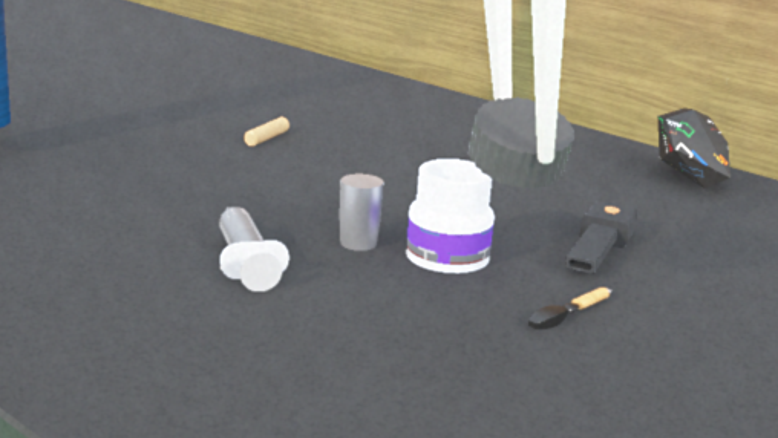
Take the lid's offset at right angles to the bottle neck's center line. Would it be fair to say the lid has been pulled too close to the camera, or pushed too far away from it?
pulled

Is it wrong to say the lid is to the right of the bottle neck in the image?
No

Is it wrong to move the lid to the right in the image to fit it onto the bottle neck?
Yes

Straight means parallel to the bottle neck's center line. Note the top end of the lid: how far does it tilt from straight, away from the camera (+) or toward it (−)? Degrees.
-17°

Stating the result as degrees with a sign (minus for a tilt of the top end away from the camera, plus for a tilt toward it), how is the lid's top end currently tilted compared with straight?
+17°

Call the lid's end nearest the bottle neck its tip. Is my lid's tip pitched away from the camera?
Yes.

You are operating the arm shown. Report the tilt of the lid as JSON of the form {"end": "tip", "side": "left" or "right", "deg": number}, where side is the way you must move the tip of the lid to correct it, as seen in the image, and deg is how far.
{"end": "tip", "side": "right", "deg": 6}
